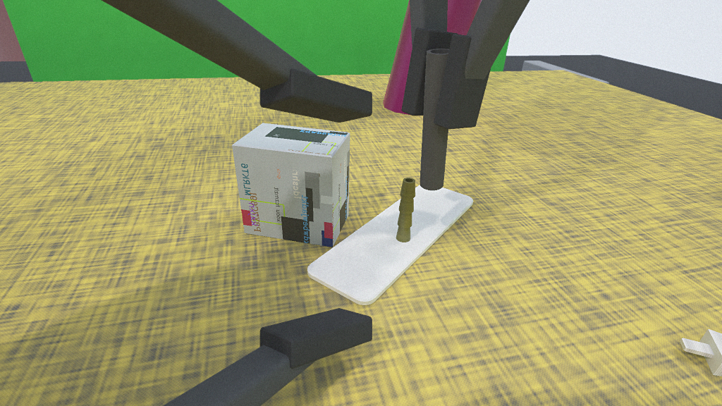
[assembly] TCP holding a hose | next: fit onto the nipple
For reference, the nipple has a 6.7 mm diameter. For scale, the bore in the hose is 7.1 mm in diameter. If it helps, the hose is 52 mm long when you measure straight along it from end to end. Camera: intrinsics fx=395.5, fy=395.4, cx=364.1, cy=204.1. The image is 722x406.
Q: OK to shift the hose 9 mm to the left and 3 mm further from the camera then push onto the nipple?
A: Not yet. Swing the hose's rear end 3° to the right and 3° further from the camera, pivoting on its leading end. Then make that move, and guide it straight on.
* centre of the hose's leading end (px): (431, 185)
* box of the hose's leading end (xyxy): [419, 179, 443, 190]
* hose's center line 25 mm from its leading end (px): (435, 127)
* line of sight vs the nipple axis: 64°
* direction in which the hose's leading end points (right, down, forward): [0.03, 0.84, 0.53]
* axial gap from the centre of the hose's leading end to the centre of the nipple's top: 0 mm
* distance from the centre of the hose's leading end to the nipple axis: 10 mm
